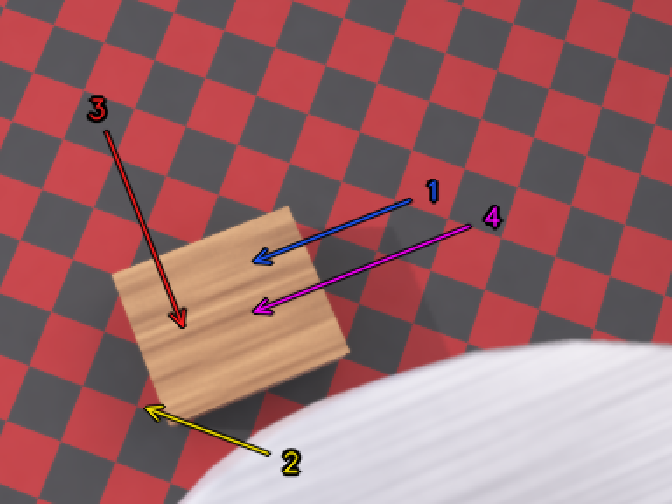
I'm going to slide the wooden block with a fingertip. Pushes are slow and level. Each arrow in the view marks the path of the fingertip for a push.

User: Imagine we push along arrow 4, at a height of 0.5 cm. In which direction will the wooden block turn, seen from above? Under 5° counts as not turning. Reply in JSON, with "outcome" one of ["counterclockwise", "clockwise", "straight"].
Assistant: {"outcome": "straight"}

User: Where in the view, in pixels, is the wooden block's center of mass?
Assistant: [230, 319]

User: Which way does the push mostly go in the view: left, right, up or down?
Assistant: left

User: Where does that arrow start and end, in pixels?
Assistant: From [469, 226] to [255, 311]
